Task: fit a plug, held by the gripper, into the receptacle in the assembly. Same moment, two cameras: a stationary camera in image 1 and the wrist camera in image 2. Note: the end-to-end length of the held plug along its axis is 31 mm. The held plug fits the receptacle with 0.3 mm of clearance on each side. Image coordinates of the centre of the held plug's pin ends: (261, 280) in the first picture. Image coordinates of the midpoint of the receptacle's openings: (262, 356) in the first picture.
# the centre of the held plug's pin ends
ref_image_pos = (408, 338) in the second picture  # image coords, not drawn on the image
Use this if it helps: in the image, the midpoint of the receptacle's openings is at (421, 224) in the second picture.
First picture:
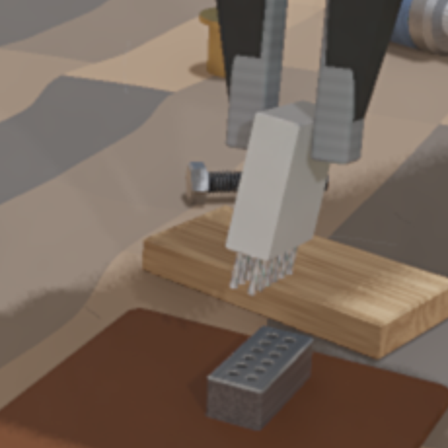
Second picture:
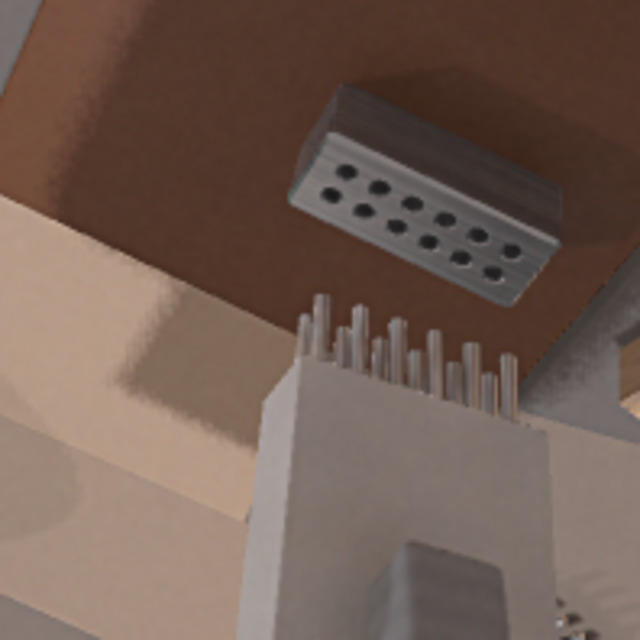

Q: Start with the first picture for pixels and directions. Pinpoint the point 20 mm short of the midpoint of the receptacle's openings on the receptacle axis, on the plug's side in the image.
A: (268, 254)
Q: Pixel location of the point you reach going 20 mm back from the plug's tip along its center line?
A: (286, 174)
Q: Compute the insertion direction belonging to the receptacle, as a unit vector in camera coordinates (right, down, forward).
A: [-0.02, 0.94, 0.33]
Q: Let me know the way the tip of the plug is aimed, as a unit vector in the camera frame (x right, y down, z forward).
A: [-0.19, 0.95, 0.24]
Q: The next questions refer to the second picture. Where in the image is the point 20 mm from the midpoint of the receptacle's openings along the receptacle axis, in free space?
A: (392, 394)
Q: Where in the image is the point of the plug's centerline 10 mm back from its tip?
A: (404, 449)
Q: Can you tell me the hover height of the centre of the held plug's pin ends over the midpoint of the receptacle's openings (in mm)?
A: 14.8
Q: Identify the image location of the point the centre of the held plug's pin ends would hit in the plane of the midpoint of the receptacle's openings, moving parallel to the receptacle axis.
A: (427, 218)
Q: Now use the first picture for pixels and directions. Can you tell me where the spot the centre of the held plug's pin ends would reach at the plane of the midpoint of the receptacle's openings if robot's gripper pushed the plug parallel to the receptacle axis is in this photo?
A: (256, 354)
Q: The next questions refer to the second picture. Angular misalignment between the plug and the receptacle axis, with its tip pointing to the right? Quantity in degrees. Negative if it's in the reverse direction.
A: -6
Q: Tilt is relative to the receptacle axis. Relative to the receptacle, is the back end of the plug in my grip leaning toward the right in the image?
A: Yes
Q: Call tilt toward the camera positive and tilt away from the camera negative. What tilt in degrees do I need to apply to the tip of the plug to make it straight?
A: -9°
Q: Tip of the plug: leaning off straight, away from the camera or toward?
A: Toward
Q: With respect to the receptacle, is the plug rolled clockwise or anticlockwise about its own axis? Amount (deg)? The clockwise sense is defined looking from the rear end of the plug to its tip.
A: 0°
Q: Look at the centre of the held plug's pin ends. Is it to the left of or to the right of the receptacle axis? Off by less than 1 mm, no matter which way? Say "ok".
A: ok
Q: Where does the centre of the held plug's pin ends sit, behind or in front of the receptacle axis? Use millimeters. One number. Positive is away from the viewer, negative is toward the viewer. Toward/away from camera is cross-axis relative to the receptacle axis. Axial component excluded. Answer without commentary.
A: -1.0
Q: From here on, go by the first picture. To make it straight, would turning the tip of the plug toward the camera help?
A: No
